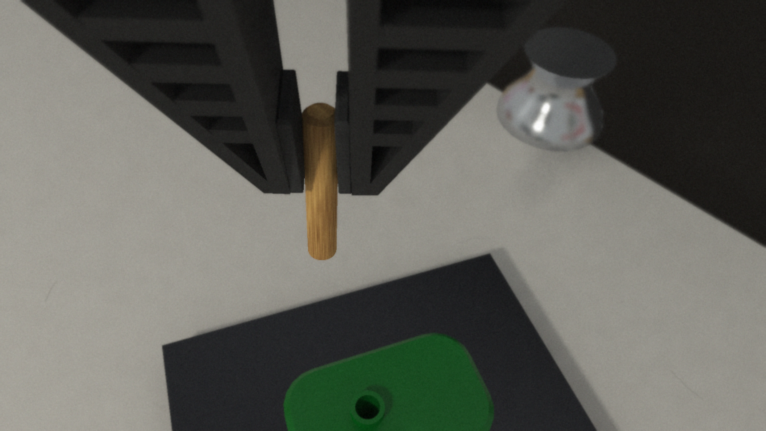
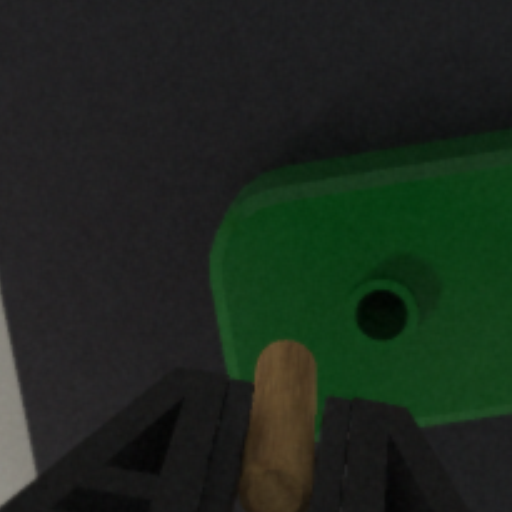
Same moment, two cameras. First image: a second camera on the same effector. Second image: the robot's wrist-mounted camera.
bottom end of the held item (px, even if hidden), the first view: [322, 251]
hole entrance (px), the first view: [367, 407]
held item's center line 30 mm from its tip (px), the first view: [320, 143]
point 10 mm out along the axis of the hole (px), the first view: [368, 392]
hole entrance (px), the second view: [381, 315]
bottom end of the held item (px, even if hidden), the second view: [286, 367]
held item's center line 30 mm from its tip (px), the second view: [277, 466]
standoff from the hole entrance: 61.7 mm
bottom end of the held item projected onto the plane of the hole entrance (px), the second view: [312, 244]
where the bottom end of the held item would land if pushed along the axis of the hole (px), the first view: [330, 380]

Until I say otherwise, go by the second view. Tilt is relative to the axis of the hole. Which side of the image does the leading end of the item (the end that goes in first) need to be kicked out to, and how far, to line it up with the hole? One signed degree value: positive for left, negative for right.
-2°

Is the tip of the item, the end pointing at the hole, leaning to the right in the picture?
No

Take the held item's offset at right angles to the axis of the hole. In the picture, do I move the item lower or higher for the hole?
Move it lower in the picture.

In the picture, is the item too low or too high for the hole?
It's too high in the picture.

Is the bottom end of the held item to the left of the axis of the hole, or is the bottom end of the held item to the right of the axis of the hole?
left

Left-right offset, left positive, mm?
9.4 mm
